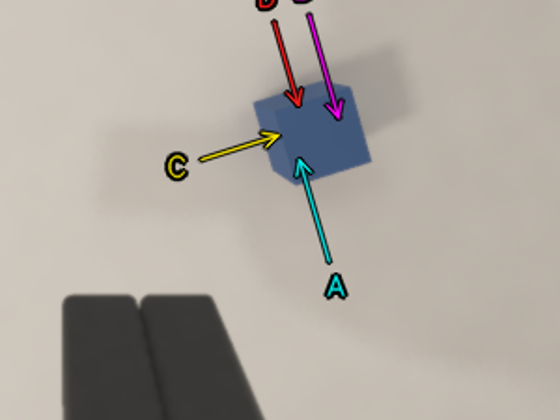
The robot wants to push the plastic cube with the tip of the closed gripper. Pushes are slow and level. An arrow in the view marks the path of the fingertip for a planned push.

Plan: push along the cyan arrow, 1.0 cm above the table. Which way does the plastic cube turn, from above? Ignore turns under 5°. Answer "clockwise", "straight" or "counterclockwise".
clockwise
